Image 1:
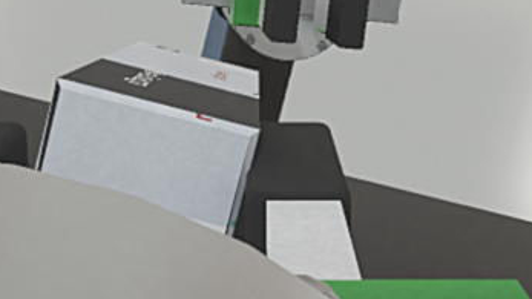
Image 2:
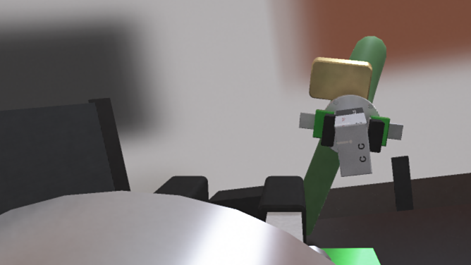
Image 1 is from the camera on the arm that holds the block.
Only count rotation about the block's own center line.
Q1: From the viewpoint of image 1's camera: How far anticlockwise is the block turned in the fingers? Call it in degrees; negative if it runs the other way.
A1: -15
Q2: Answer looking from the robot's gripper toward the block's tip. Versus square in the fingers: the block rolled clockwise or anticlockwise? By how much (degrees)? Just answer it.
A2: 15° clockwise
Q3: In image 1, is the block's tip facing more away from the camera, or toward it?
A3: away
